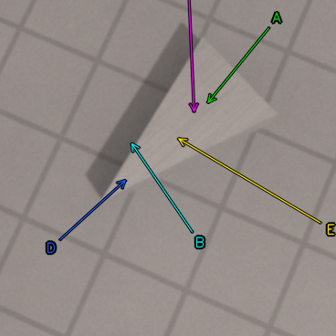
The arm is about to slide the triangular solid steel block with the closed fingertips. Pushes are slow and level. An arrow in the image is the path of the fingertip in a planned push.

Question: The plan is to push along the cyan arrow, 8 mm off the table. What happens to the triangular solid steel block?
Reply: It slides, and turns clockwise by about 35° (seen from above).
